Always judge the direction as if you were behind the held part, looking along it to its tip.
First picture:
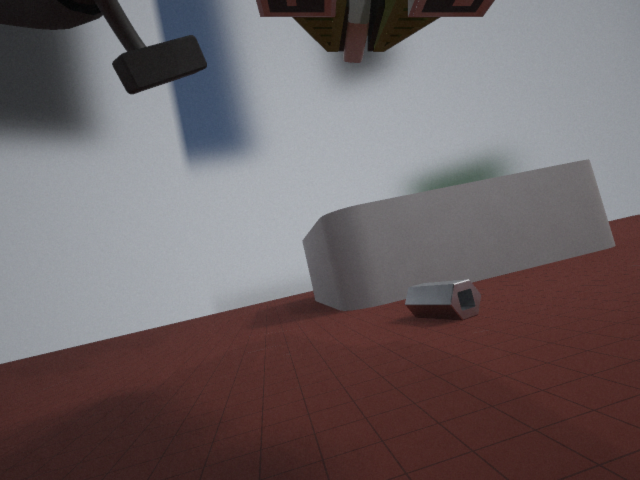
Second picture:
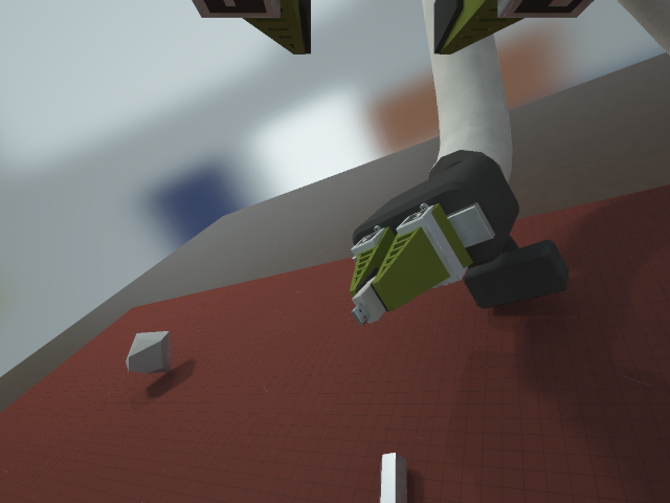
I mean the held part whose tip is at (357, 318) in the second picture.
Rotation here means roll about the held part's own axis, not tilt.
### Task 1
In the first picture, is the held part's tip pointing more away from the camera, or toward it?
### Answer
away
